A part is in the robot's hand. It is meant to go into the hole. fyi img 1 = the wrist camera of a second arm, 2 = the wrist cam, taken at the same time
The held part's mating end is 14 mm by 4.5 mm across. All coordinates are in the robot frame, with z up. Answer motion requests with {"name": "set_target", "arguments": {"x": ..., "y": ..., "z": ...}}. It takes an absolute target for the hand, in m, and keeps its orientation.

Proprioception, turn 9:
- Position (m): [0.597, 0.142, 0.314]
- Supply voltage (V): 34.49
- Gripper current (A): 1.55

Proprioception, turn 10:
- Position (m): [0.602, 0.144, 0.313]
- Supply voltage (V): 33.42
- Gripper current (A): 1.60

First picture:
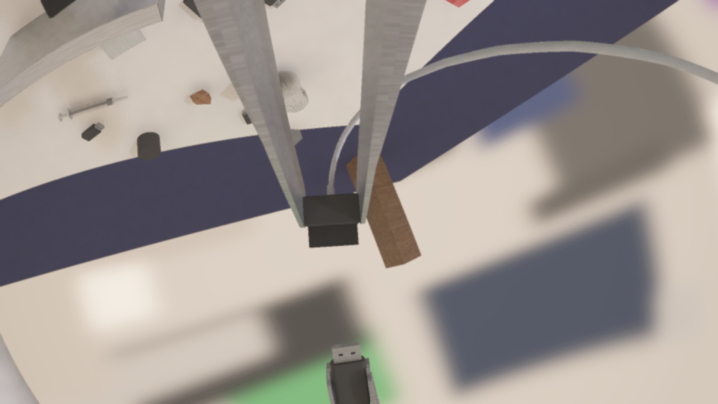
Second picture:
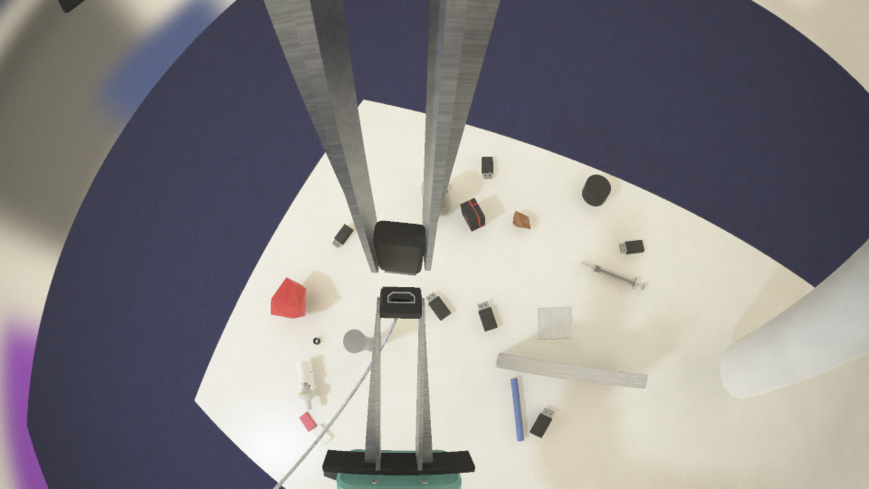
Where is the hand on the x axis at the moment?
0.602

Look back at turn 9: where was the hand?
[0.597, 0.142, 0.314]

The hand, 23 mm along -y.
{"name": "set_target", "arguments": {"x": 0.602, "y": 0.121, "z": 0.313}}

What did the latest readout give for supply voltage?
33.42 V
